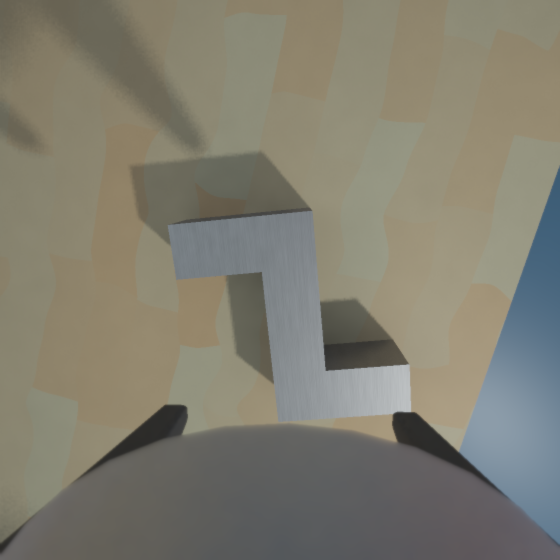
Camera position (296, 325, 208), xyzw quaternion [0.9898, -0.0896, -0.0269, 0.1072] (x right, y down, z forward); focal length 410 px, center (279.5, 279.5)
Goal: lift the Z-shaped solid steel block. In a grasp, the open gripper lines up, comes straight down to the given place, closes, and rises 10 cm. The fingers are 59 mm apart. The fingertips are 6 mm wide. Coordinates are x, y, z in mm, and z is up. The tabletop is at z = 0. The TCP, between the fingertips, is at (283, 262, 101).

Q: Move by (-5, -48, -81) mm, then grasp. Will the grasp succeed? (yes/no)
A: no

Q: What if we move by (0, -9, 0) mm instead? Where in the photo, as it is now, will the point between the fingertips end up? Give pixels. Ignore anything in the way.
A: (294, 442)

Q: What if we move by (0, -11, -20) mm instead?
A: (295, 413)

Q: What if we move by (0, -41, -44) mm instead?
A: (308, 447)

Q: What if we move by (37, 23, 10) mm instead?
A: (419, 331)

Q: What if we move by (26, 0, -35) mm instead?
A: (359, 353)

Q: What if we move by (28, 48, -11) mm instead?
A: (356, 230)

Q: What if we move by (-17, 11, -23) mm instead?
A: (235, 358)
